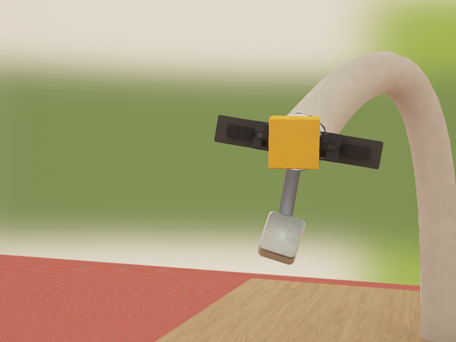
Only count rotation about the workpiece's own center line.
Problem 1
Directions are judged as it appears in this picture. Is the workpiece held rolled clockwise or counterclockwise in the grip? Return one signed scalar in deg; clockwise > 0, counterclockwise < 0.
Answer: -8.4
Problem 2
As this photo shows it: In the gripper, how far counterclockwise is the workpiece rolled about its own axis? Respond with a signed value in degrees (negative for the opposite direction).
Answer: 8.4
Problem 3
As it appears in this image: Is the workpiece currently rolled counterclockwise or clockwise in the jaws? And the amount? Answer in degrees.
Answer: 8.4 degrees counterclockwise
